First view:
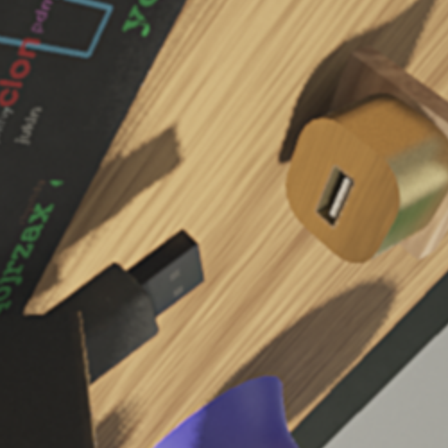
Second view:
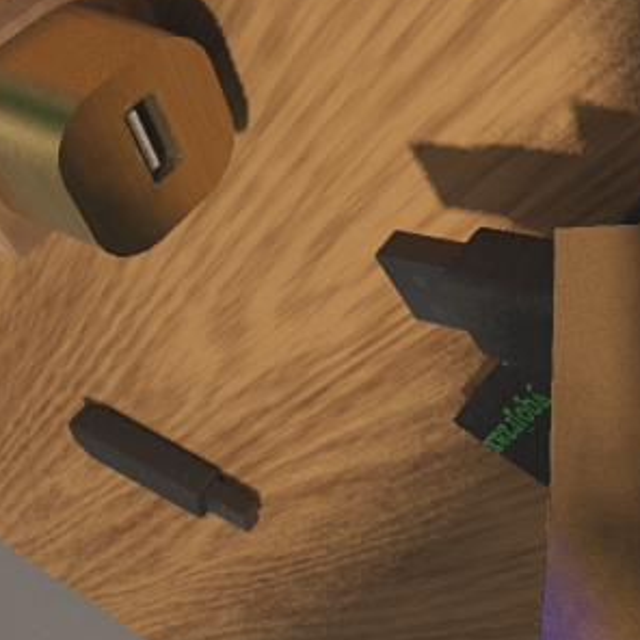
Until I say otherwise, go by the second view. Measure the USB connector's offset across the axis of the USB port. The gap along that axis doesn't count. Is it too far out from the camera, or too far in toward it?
Too far out from the camera, 5 mm.
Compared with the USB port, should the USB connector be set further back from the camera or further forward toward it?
Further forward
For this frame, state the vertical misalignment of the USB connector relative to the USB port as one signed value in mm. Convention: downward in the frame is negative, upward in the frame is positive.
-4 mm
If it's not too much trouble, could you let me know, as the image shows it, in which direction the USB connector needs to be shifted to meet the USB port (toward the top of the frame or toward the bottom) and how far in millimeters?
Toward the top of the frame, 4 mm
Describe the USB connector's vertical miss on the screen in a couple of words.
Too far down
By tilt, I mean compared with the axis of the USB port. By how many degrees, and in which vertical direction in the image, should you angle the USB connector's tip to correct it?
8° up
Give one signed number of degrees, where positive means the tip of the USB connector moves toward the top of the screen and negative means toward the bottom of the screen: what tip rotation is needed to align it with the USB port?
8
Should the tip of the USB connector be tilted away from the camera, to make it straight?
No
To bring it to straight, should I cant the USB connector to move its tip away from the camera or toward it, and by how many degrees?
Tip toward the camera, 15°
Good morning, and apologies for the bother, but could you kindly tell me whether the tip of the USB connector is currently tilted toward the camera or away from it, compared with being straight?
Away
